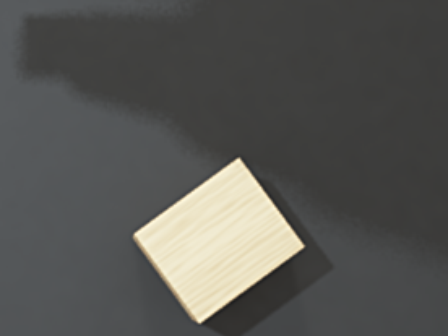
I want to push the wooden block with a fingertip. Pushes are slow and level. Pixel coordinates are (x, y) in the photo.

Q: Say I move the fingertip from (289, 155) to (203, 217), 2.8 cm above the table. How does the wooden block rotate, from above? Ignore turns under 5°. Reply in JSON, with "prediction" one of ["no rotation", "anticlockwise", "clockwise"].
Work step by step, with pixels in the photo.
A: In the photo, it goes mostly left.
The center of mass is at (214, 241).
The push's line passes above the center of mass.
Pushing left, above the center of mass, turns it counterclockwise.
Answer: {"prediction": "anticlockwise"}
